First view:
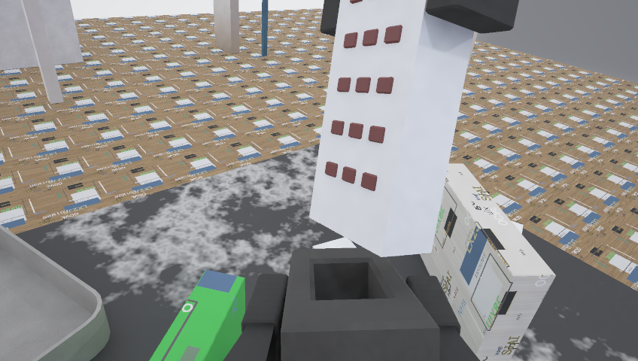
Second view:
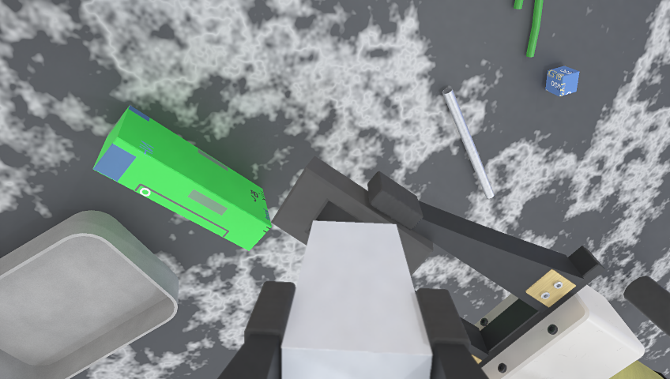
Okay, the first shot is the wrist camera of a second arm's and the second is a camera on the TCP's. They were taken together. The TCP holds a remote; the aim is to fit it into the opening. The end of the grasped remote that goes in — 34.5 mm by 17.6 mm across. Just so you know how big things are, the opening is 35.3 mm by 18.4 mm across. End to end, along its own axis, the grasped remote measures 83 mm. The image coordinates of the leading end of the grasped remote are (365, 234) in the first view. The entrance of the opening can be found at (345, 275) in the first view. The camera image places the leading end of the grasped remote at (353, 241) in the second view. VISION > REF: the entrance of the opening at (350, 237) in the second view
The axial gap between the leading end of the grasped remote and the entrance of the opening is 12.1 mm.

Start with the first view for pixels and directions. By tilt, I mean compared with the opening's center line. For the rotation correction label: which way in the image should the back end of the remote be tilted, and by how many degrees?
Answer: Left, 9°
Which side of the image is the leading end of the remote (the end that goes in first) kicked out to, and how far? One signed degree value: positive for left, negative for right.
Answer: 9°
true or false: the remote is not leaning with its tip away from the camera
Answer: false
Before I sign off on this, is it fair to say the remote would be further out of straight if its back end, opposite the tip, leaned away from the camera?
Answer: No
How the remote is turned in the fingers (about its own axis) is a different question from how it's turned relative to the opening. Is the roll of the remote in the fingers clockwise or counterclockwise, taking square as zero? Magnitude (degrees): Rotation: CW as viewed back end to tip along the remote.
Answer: 0°
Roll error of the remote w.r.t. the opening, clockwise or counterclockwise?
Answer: Counterclockwise
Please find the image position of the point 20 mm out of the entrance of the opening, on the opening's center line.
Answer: (345, 207)
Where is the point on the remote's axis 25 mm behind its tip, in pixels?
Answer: (379, 148)
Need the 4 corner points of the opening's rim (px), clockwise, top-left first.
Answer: (313, 259), (368, 258), (389, 296), (315, 298)
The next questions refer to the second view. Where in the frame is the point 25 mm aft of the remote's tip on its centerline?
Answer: (353, 269)
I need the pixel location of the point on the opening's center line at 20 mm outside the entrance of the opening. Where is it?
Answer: (342, 260)
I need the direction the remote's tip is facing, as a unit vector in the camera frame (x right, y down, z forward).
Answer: [0.04, -0.28, 0.96]
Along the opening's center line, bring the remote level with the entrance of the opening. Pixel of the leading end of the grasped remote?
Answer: (357, 229)
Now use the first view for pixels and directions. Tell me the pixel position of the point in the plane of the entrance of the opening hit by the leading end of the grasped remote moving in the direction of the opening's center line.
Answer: (365, 275)
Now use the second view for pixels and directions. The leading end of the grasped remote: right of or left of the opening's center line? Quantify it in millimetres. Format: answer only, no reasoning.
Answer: 2 mm right
